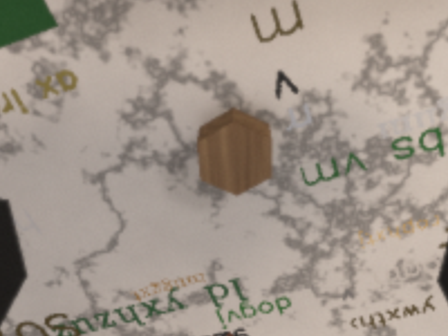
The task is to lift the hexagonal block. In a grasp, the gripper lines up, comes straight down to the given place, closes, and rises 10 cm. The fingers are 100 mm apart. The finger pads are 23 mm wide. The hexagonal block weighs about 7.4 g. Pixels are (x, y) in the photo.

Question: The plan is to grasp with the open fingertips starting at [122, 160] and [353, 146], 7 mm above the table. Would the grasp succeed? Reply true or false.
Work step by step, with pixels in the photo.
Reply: Way in: clear.
The fingers overlap it by 8 mm from their tips.
Width at the pads: 30 mm
Once gripped, the pads press on it head-on.
Weight: about 7.4 g
Center of mass: [235, 152], 1 mm horizontally from the middle of where it's gripped
The pads can hold that.
Answer: true
